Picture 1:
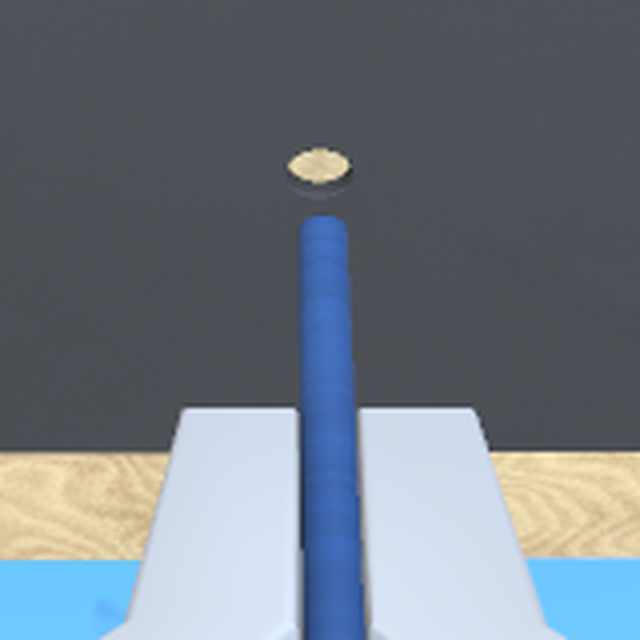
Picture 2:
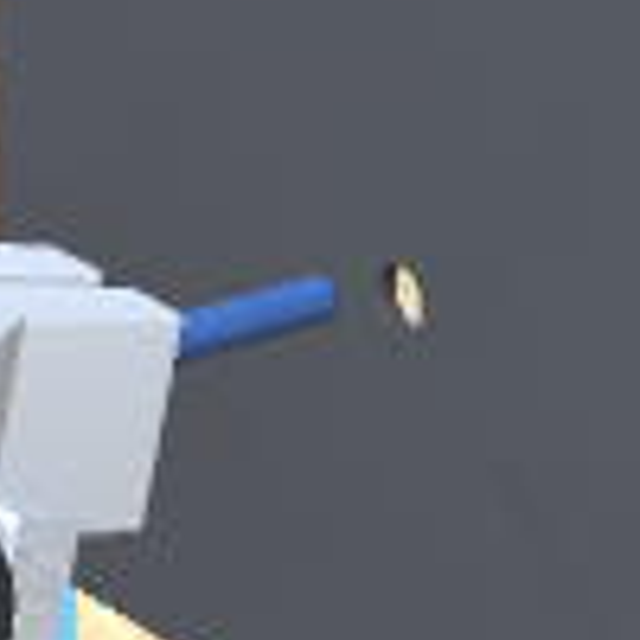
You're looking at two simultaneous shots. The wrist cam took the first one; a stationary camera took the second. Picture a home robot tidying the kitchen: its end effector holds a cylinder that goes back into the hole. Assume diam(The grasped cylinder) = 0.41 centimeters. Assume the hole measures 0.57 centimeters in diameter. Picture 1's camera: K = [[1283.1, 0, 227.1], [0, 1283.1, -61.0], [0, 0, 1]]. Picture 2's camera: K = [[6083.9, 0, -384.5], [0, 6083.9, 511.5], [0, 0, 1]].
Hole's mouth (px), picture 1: (319, 174)
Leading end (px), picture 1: (322, 224)
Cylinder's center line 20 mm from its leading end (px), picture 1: (328, 450)
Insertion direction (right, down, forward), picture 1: [0.03, -0.60, 0.80]
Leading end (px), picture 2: (330, 297)
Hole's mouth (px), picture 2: (398, 297)
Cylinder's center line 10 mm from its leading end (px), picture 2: (228, 326)
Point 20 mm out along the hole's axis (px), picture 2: (197, 345)
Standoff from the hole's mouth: 7 mm
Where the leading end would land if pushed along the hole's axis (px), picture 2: (399, 280)
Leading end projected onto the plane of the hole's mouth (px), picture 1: (319, 162)

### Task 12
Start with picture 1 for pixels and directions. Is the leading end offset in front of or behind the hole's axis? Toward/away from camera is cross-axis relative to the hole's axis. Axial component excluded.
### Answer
In front

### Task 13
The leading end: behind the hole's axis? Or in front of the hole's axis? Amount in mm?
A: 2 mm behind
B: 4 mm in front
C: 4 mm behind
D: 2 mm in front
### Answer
D

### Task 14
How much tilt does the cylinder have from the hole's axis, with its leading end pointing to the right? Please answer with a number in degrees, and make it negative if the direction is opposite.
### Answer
0

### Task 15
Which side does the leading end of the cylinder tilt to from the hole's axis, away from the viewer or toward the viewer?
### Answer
Toward

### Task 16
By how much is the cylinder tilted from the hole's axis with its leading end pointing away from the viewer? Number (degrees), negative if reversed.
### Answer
-3

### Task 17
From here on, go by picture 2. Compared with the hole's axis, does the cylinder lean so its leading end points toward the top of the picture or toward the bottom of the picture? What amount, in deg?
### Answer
2 degrees up

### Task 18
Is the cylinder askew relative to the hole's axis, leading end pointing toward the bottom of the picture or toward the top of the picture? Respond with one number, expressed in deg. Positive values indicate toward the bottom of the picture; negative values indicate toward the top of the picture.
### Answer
-2
